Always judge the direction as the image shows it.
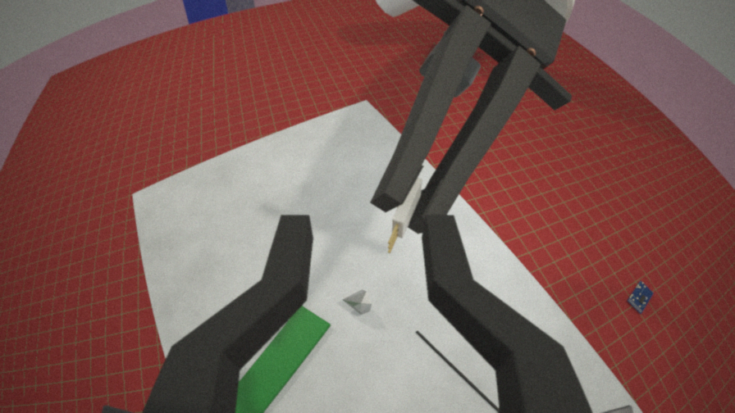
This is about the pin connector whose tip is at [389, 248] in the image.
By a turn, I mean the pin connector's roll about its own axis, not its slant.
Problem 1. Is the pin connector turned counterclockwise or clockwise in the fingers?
counterclockwise
